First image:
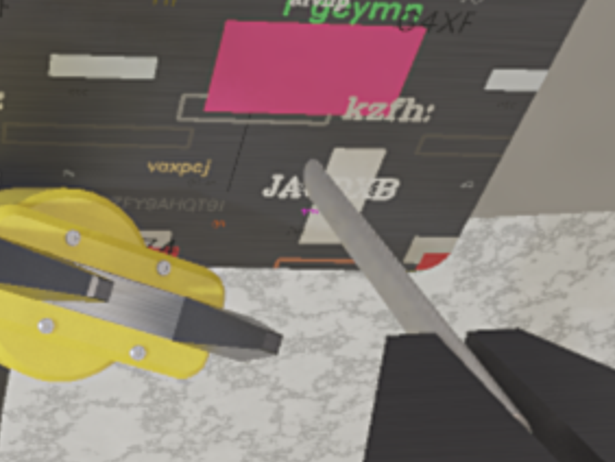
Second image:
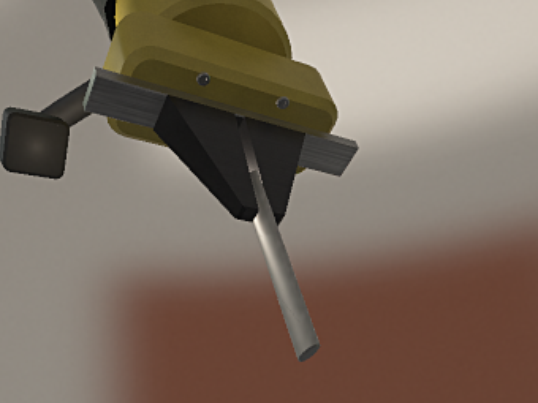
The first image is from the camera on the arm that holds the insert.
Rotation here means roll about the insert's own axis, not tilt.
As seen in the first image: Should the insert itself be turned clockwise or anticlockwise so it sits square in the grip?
Clockwise
